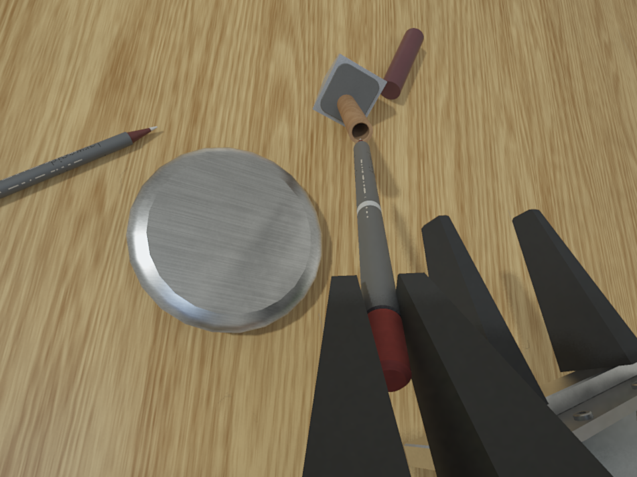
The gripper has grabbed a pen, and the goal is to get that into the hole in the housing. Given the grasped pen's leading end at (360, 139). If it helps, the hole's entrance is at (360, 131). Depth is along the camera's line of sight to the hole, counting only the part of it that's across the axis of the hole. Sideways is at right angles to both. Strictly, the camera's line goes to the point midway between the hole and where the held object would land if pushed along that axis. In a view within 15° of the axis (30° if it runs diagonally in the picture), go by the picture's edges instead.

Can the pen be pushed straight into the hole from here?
Not yet. Tilt the pen's rear end 5 deg right and 3 deg away from the camera, pivoting on its leading end. Shift the pen 1.8 mm right and 0.7 mm towards the camera. Then guide it straight in.

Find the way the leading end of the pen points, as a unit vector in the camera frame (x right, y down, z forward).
[0.06, -0.50, 0.87]

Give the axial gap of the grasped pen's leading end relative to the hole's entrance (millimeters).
8.3 mm

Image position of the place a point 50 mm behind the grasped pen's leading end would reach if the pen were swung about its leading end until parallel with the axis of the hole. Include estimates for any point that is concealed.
(379, 177)
